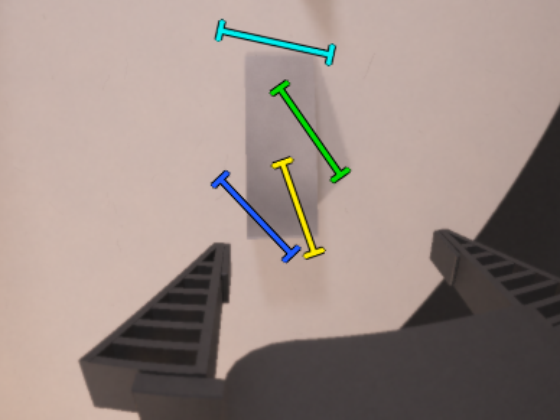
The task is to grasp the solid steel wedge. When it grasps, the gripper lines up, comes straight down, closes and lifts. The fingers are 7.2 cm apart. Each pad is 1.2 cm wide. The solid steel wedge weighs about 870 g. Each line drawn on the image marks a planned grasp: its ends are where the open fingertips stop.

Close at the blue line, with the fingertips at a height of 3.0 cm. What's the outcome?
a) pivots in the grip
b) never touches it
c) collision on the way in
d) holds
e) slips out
e
